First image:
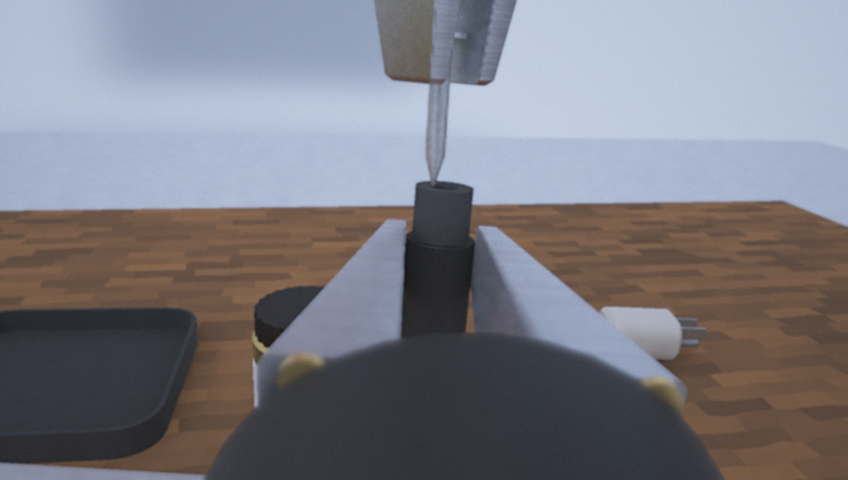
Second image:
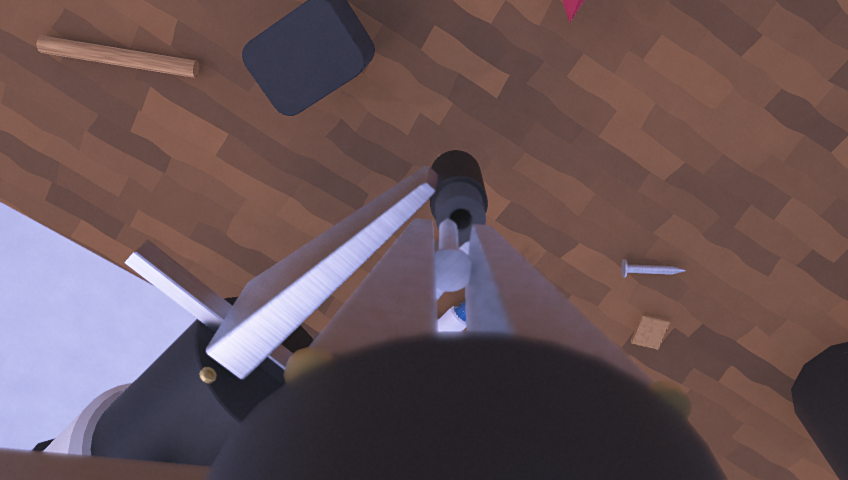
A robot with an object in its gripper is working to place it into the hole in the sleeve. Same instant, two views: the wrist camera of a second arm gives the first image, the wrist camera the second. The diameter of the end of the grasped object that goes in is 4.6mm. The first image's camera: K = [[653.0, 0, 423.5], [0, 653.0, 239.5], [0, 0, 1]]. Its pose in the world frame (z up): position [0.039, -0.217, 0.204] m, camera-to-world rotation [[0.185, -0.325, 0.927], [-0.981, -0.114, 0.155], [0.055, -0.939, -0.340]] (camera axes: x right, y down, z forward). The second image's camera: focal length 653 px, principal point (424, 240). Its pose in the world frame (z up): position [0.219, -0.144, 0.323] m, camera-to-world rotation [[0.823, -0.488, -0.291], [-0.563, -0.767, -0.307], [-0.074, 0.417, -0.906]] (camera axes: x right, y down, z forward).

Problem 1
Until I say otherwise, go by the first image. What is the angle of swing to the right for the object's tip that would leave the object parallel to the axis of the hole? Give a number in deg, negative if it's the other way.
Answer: -1.2

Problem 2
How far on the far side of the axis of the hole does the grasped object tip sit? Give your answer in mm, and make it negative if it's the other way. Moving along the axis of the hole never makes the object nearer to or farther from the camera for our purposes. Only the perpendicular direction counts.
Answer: -2

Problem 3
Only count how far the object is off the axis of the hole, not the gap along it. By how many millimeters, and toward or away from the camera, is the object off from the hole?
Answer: 2 mm toward the camera.
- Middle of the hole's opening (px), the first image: (444, 186)
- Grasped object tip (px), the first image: (433, 185)
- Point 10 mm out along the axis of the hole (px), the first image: (448, 141)
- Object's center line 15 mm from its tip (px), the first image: (437, 116)
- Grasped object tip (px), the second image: (447, 219)
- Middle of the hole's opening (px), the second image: (460, 219)
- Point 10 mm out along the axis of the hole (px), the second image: (462, 234)
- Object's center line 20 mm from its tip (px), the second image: (448, 248)
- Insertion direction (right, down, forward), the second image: [0.01, -0.39, 0.92]
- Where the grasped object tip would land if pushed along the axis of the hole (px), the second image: (447, 218)
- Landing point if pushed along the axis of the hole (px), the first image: (433, 187)
